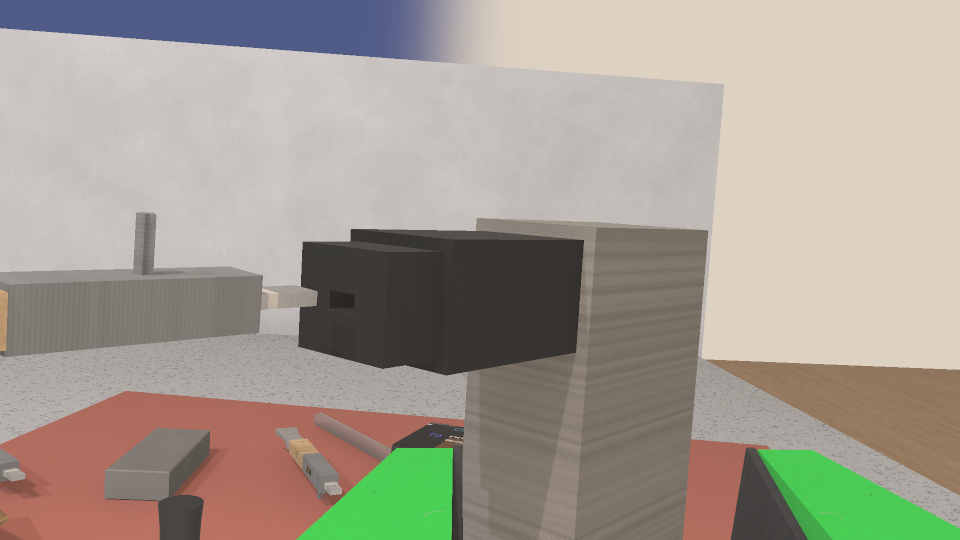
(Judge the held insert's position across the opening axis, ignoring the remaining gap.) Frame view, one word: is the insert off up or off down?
up
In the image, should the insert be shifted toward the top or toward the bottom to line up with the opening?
Toward the bottom
